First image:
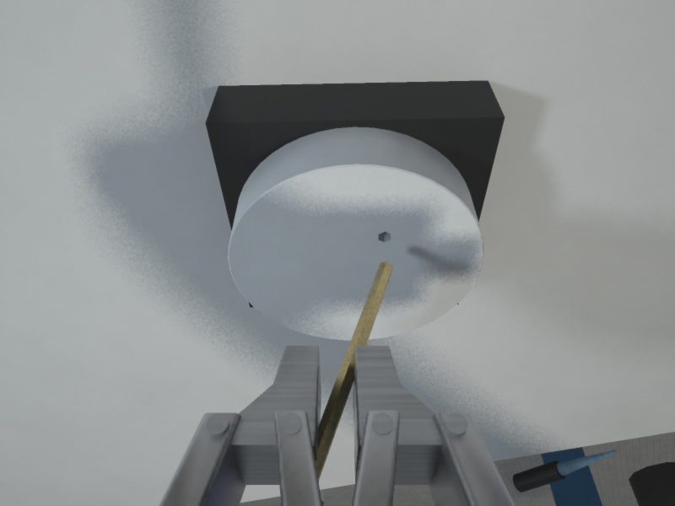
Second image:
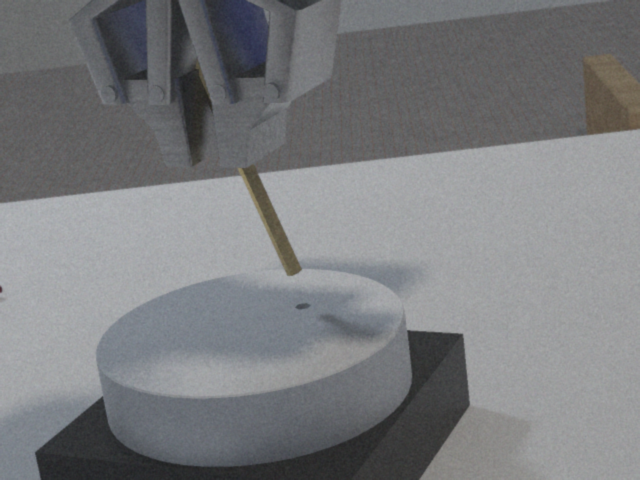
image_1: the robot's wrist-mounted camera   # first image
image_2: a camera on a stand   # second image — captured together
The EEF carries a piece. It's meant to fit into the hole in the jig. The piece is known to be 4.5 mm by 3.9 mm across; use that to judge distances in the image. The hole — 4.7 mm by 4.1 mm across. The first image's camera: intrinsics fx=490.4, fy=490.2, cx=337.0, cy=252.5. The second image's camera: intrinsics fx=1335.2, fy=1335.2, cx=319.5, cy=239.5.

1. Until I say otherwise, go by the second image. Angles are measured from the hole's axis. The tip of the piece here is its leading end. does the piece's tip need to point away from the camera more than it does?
yes

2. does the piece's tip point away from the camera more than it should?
no

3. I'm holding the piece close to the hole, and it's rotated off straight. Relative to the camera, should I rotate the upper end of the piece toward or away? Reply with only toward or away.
toward

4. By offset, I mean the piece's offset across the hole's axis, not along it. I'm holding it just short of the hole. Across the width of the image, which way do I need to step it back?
To the right.

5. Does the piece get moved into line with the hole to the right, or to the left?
right

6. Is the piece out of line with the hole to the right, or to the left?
left

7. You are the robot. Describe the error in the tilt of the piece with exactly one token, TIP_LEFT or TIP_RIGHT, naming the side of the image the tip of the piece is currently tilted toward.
TIP_RIGHT

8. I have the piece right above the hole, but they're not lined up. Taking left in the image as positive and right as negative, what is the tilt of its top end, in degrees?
16°

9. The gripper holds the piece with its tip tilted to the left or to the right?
The tip is tilted to the right.

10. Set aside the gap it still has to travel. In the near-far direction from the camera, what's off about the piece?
It's too near the camera.

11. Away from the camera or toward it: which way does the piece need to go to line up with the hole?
away

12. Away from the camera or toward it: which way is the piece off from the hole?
toward
